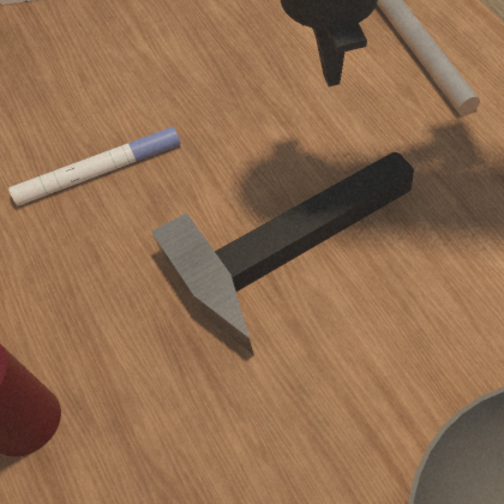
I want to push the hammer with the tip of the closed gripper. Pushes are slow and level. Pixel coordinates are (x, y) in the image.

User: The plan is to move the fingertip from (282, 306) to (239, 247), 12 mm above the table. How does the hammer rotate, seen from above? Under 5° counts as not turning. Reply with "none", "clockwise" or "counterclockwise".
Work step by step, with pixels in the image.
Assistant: In the image, it goes mostly up.
The center of mass is at (213, 270).
The push's line passes right of the center of mass.
Pushing up, right of the center of mass, turns it counterclockwise.
Answer: counterclockwise
